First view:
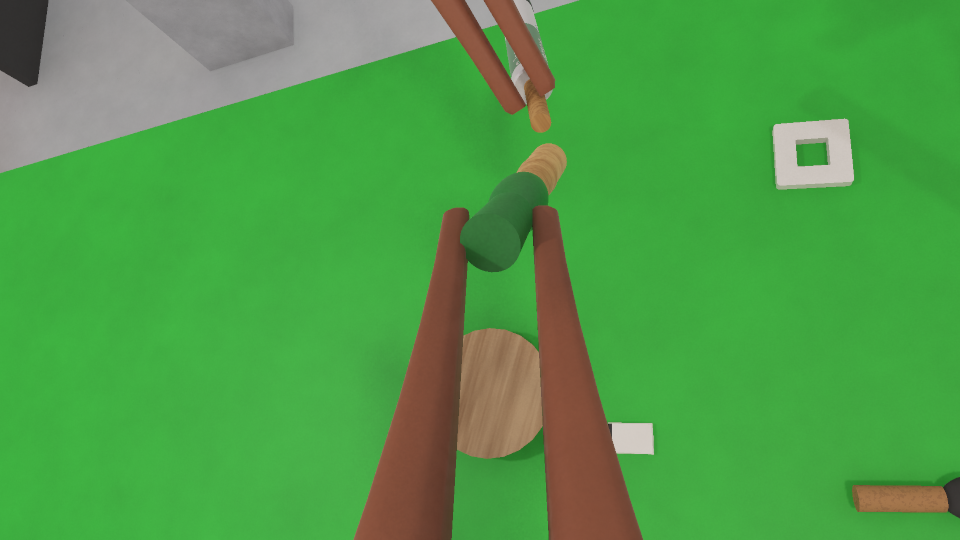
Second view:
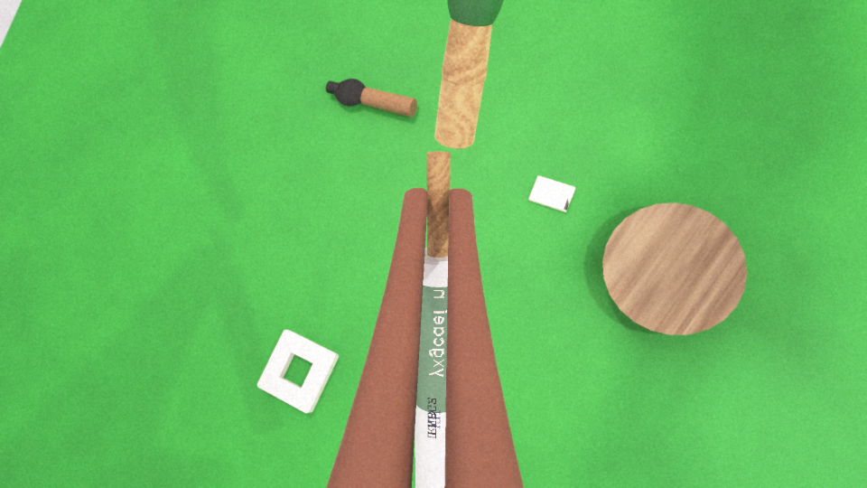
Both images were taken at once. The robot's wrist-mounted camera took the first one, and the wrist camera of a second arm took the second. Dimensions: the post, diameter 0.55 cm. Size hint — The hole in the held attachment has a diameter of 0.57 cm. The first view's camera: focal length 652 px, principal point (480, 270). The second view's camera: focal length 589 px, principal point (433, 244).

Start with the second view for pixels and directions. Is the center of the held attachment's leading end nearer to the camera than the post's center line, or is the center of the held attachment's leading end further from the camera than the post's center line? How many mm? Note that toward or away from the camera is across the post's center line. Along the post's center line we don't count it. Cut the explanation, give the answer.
10.0 mm further
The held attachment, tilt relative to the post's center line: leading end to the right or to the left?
Left
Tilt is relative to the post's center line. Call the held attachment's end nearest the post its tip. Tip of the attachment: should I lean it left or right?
Right.
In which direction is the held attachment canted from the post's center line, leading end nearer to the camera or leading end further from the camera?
Further
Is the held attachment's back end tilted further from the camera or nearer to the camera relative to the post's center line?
Nearer
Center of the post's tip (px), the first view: (541, 123)
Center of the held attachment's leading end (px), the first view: (549, 160)
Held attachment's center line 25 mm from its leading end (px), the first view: (530, 186)
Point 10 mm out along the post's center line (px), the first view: (544, 140)
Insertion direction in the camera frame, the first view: [-0.02, -0.61, 0.79]
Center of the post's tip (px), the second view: (438, 153)
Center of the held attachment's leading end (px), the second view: (454, 139)
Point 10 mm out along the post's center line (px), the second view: (438, 109)
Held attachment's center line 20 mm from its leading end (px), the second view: (465, 60)
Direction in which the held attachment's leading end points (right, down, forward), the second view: [-0.11, 0.77, 0.63]
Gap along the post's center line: 1.8 mm
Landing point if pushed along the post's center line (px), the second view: (454, 146)
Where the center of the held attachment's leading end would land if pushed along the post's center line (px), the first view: (548, 157)
